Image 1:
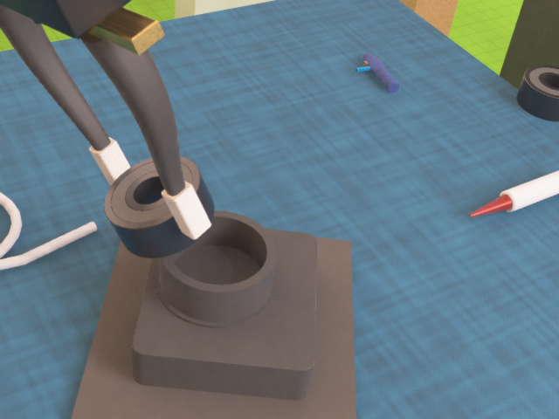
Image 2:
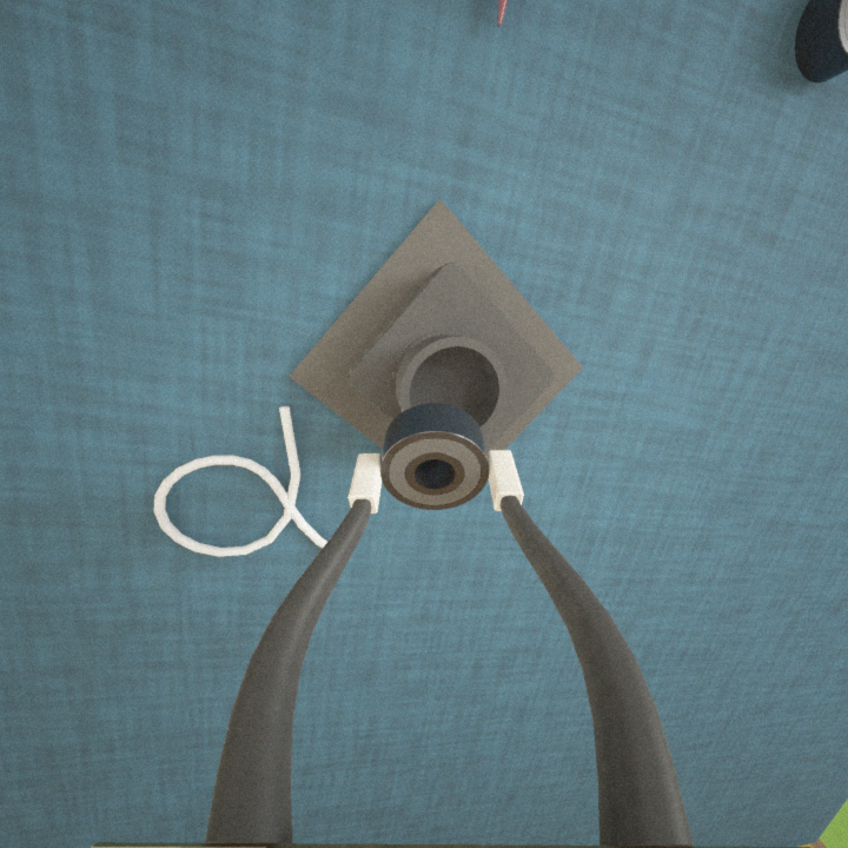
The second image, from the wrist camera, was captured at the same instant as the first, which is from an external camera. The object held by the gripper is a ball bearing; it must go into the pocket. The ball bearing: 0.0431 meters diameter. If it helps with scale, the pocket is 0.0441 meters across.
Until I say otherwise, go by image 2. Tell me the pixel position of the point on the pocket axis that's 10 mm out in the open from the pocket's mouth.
(461, 398)
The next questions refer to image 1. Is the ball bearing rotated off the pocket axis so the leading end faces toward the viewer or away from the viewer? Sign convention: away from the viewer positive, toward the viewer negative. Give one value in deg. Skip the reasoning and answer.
4
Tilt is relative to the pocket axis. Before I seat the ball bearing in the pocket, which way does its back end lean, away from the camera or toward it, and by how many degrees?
Toward the camera, by 4 degrees.
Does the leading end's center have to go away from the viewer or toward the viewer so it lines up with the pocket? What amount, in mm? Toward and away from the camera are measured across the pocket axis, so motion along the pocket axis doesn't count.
away, 0.4 mm
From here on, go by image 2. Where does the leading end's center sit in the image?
(433, 444)
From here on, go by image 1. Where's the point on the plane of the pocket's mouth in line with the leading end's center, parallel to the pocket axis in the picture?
(167, 247)
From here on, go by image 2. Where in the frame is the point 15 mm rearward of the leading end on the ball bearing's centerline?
(434, 468)
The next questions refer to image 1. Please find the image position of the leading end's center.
(167, 219)
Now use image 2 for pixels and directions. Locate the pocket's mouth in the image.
(455, 393)
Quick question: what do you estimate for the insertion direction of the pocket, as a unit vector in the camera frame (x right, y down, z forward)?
[-0.19, -0.29, 0.94]
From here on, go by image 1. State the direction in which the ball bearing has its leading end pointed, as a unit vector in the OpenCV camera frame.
[0.27, 0.67, 0.69]
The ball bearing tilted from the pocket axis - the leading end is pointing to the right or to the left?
right
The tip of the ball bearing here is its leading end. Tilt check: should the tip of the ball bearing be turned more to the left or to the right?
left
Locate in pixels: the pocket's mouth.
(218, 249)
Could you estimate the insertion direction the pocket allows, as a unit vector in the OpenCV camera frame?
[-0.10, 0.75, 0.65]
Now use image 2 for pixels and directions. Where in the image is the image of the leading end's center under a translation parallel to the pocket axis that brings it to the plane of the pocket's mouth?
(426, 432)
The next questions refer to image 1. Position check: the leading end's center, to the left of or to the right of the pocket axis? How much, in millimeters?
left, 23.0 mm
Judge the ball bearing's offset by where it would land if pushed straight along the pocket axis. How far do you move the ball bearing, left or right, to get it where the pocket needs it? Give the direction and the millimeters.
23.0 mm right
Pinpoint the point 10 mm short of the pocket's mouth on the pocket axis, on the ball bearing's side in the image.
(219, 233)
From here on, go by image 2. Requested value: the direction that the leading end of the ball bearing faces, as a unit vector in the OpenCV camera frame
[0.01, -0.59, 0.80]
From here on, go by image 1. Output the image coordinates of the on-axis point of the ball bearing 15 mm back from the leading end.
(154, 196)
